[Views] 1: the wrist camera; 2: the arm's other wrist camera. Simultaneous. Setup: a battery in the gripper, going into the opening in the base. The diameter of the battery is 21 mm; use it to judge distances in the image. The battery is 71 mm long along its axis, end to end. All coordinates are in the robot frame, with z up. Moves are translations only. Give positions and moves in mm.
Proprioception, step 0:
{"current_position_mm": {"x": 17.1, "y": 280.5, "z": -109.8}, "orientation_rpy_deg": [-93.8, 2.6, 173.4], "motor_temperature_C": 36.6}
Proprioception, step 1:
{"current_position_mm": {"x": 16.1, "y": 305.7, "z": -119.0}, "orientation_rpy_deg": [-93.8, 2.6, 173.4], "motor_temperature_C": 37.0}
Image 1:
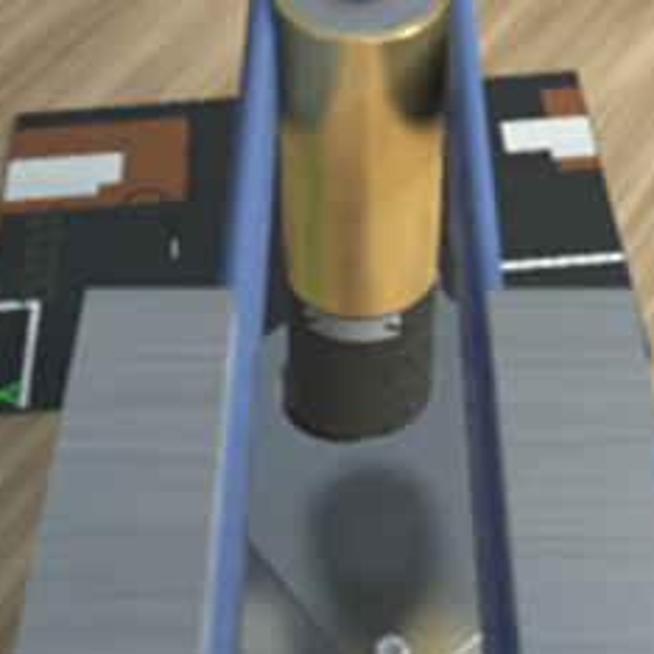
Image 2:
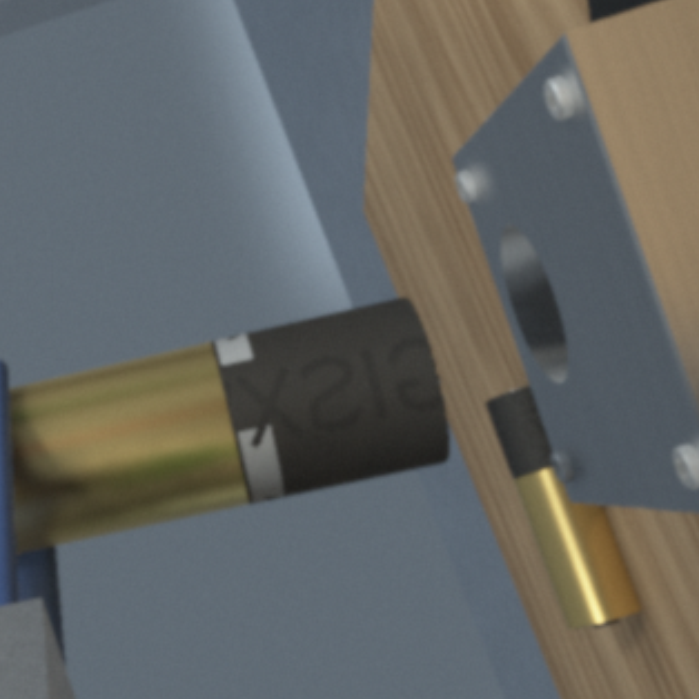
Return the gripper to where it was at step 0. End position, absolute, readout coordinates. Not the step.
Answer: {"x": 17.1, "y": 280.5, "z": -109.8}
